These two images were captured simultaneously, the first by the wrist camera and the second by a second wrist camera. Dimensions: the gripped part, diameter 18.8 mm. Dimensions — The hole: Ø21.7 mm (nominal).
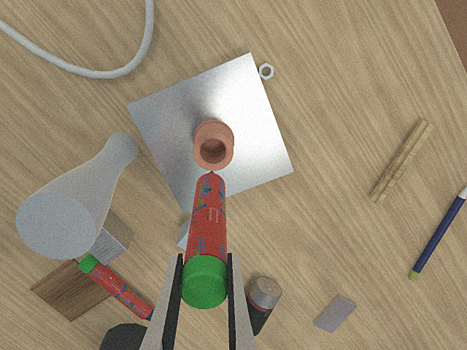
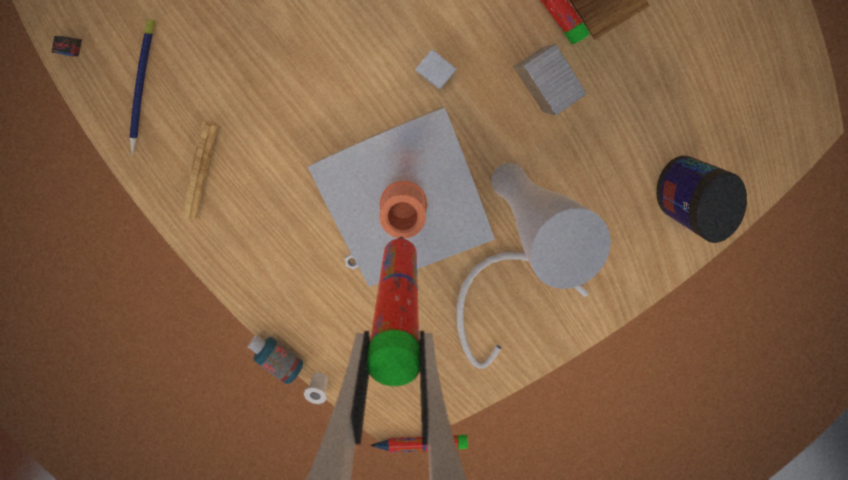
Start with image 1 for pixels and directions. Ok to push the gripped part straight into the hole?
Yes. It's lined up and straight, so slide it straight in.
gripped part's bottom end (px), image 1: [211, 172]
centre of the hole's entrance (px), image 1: [213, 152]
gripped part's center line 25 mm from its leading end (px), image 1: [210, 187]
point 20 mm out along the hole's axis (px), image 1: [212, 160]
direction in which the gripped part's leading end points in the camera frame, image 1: [-0.03, -0.39, 0.92]
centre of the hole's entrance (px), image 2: [402, 217]
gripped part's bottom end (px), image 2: [401, 237]
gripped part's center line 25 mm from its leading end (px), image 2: [400, 254]
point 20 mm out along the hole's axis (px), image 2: [401, 227]
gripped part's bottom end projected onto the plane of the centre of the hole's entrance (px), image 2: [402, 216]
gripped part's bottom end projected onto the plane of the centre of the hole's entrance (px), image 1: [212, 153]
